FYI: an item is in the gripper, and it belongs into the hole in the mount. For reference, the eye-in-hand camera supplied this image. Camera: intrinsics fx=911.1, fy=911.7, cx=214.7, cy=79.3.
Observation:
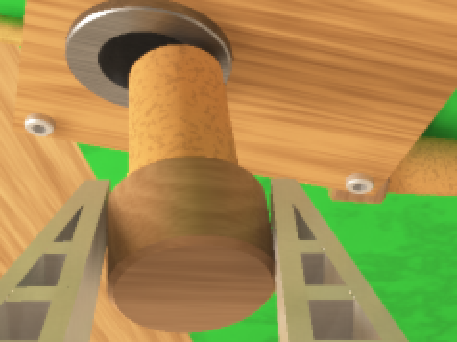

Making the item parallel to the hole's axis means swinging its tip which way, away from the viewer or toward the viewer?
toward

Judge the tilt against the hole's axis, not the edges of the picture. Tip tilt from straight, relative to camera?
9° away from the camera.

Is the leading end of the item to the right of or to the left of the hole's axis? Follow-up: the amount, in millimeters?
5.4 mm right

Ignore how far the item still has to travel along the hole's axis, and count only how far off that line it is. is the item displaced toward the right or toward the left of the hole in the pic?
toward the right

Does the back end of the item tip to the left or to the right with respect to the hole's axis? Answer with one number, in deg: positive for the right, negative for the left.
8
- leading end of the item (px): [175, 79]
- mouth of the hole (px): [148, 64]
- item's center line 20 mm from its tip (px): [182, 163]
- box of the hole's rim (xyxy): [97, 31, 198, 94]
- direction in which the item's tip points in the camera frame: [-0.09, -0.70, 0.71]
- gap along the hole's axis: 3.1 mm
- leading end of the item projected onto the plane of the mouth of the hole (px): [177, 66]
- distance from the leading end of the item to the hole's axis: 5.5 mm
